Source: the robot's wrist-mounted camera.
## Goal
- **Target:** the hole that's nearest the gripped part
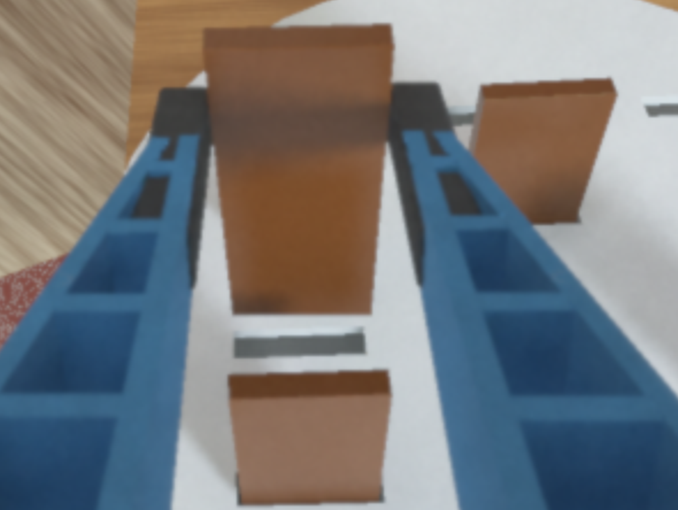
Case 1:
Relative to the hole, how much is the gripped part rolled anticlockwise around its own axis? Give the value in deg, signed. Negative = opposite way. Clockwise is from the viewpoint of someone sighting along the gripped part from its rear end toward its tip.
-2
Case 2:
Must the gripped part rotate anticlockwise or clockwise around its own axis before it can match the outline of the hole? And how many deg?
2° anticlockwise
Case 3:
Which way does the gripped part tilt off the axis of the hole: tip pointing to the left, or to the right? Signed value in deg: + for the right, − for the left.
0
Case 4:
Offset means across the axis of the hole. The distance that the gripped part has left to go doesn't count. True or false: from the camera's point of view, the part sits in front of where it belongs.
True
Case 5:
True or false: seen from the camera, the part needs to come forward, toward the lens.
False
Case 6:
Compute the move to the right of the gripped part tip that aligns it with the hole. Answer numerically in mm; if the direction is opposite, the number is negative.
-0.5
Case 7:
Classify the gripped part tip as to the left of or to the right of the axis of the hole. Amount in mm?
0.5 mm right
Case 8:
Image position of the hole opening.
(299, 342)
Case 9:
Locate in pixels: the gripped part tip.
(301, 305)
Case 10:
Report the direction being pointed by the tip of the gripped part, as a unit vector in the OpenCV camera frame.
[0.08, 0.69, 0.72]
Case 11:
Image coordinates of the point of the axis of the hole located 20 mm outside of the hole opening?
(298, 295)
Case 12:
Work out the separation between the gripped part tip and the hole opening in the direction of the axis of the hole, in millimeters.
27.7
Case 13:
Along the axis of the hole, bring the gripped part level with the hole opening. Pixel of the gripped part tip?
(302, 370)
